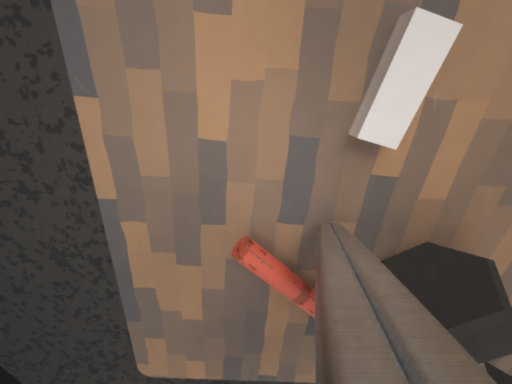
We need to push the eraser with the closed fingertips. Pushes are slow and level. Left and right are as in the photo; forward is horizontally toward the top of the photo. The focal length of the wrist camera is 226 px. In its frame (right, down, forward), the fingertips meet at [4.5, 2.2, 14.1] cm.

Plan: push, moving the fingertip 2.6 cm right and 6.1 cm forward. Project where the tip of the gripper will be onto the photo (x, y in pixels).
[394, 125]

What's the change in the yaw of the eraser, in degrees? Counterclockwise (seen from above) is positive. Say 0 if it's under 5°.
15

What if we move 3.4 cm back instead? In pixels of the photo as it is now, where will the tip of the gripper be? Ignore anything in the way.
[322, 268]

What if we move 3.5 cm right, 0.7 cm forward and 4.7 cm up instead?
[445, 273]

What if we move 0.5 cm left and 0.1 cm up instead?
[321, 227]
